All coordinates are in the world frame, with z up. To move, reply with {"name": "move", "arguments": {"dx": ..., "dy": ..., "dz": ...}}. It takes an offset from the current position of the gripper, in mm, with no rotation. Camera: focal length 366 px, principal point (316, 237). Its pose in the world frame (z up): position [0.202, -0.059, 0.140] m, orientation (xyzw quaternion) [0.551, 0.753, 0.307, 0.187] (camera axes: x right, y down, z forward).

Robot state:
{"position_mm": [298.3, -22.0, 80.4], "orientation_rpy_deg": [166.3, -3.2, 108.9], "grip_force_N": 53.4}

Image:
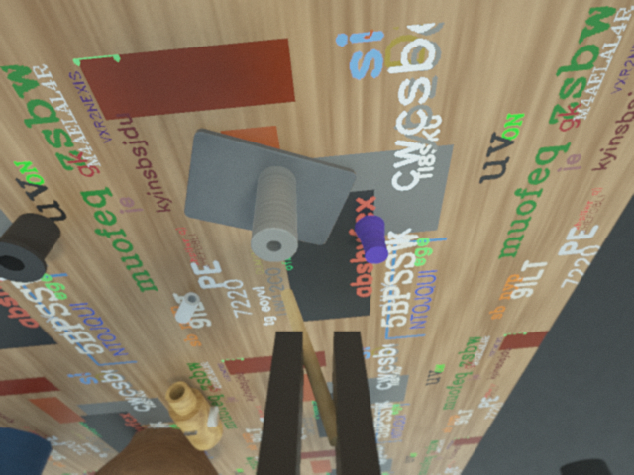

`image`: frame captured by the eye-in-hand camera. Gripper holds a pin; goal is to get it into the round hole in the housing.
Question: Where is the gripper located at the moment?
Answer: [298.3, -22.0, 80.4]

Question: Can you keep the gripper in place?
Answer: {"name": "move", "arguments": {"dx": 0.0, "dy": 0.0, "dz": 0.0}}
